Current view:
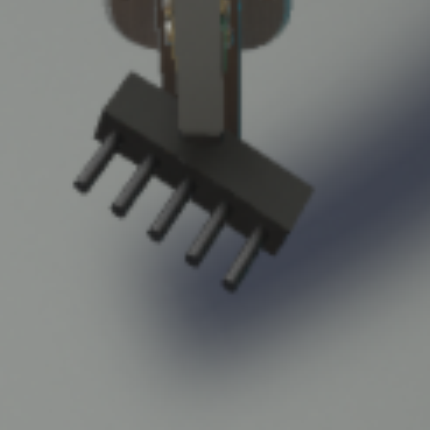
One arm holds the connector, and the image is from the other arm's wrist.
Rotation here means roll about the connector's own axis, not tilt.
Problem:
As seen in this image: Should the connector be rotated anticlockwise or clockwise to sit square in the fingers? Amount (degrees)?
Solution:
Anticlockwise, 18.8 degrees
